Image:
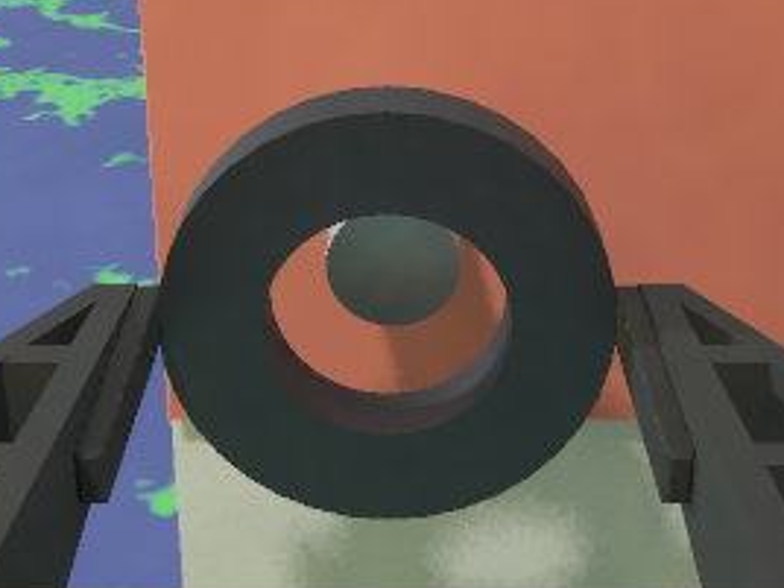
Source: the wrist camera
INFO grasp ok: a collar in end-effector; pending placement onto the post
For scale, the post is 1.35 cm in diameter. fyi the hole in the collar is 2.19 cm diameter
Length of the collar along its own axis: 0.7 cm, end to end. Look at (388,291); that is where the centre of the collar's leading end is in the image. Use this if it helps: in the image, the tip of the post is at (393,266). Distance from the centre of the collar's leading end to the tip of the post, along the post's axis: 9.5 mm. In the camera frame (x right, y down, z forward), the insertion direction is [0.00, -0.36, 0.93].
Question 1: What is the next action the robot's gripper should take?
It's lined up and straight, so guide it straight on.
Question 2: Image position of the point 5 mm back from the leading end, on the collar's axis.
(387,317)
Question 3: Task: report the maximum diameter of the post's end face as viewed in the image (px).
135 px
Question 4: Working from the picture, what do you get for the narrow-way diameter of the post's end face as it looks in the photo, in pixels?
121 px
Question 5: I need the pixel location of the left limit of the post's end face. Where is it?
(325,265)
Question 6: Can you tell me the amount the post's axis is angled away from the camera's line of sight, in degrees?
26.4°
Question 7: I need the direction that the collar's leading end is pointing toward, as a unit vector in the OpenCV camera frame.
[0.00, -0.36, 0.93]
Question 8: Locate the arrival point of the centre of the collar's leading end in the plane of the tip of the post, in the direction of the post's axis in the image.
(389,247)
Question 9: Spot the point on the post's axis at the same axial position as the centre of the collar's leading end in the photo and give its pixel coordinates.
(392,311)
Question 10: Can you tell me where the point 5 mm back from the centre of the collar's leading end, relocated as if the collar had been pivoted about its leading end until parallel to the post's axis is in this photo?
(387,317)
